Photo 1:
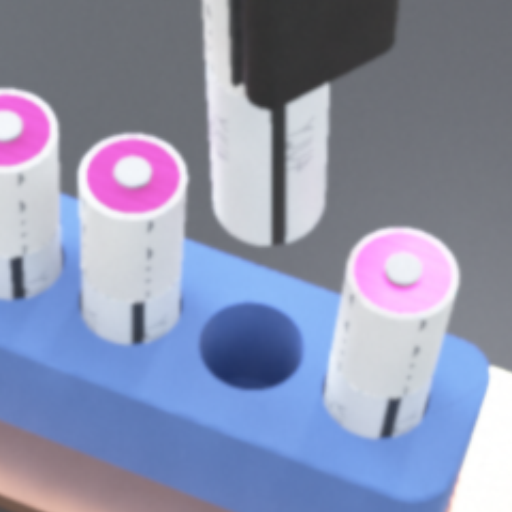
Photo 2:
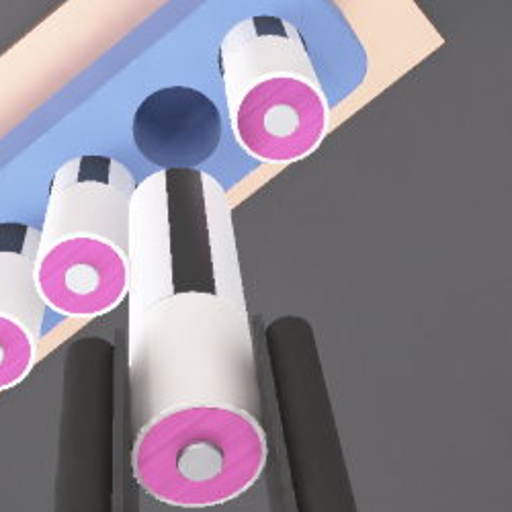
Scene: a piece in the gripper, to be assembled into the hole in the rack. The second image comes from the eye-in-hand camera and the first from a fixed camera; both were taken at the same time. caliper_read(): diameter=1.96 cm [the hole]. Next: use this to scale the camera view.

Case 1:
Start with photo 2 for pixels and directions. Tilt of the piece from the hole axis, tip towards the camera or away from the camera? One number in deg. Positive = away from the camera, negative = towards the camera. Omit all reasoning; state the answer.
-6

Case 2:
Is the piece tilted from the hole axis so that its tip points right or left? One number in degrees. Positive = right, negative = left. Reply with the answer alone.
-1

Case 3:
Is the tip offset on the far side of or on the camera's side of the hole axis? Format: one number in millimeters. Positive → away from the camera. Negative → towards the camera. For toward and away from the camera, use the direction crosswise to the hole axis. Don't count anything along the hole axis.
-0.3
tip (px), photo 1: [268, 200]
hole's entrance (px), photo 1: [251, 345]
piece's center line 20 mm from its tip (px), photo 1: [268, 129]
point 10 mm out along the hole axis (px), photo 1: [255, 315]
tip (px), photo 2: [179, 210]
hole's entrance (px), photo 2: [177, 128]
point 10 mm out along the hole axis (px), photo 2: [178, 144]
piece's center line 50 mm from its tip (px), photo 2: [193, 384]
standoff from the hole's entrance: 44.0 mm
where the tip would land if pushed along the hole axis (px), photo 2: [175, 127]
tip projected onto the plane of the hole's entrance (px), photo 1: [252, 343]

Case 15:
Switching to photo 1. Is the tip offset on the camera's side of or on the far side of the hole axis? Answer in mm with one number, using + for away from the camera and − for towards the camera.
0.5
